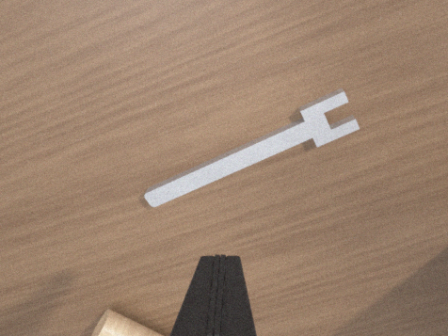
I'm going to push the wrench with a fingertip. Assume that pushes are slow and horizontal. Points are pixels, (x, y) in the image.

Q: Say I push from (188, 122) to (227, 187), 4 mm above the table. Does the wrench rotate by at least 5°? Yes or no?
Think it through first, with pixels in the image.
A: In the image, it goes mostly down.
The center of mass is at (253, 152).
The push's line passes left of the center of mass.
Pushing down, left of the center of mass, turns it counterclockwise.
Answer: Yes
